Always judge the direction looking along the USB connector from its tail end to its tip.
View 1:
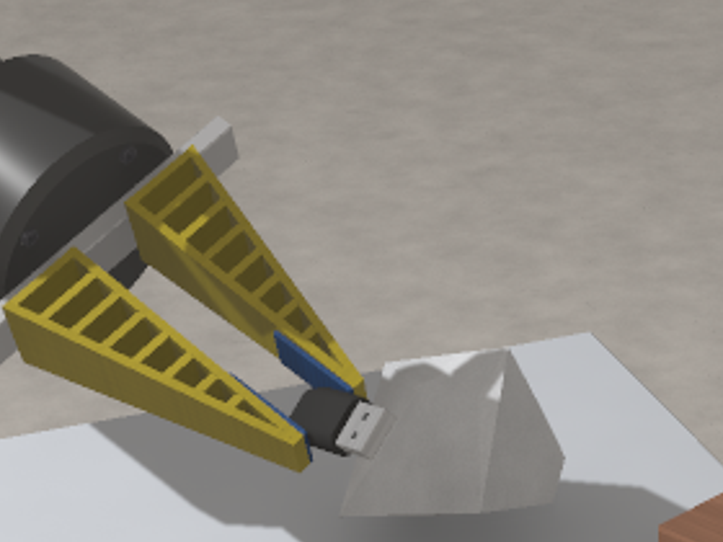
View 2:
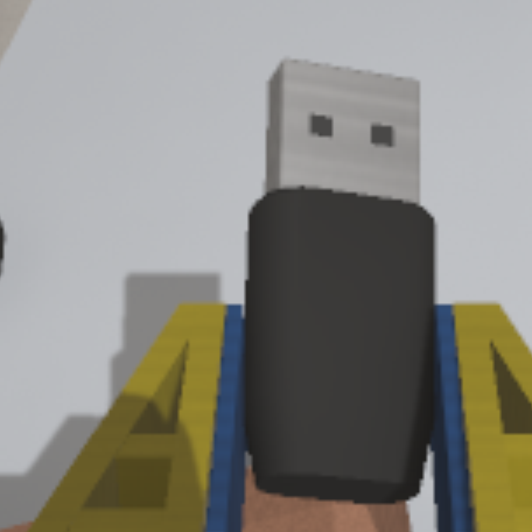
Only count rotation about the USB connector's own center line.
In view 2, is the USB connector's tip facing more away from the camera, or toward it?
away
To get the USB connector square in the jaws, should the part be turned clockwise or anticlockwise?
anticlockwise
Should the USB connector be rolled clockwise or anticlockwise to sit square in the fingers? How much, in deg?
anticlockwise, 19 degrees
